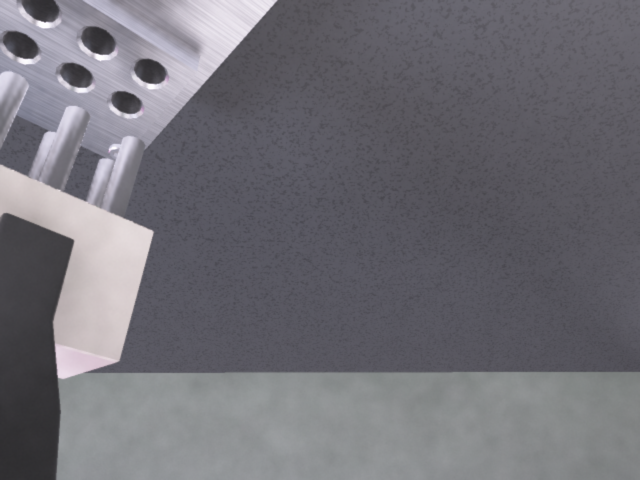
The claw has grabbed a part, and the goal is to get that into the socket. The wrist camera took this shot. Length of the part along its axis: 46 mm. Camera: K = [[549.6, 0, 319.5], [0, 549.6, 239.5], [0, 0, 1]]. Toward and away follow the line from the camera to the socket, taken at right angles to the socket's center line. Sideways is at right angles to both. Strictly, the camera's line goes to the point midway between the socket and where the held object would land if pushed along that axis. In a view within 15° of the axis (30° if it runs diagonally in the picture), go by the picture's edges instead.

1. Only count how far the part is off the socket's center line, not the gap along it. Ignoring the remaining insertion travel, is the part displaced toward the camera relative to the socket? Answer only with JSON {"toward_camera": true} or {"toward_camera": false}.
{"toward_camera": false}

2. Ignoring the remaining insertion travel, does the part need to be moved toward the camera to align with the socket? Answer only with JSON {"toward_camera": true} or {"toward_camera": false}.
{"toward_camera": true}

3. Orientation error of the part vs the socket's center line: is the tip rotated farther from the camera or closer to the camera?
closer

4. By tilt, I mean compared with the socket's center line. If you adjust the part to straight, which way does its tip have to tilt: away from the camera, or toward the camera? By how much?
Away from the camera, 8 degrees

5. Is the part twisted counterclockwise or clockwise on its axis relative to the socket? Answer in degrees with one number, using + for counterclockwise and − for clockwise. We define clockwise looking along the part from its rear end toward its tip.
-2

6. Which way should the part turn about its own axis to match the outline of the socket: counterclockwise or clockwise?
counterclockwise

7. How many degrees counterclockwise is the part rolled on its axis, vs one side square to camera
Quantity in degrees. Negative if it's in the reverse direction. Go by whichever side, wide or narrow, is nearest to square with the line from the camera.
-10

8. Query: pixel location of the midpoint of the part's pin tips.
(66, 126)

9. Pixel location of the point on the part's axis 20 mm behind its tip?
(34, 210)

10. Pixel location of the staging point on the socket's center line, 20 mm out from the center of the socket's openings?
(61, 125)

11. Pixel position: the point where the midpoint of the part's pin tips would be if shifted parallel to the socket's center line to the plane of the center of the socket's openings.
(87, 71)

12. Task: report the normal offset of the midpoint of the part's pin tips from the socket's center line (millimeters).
3.0 mm
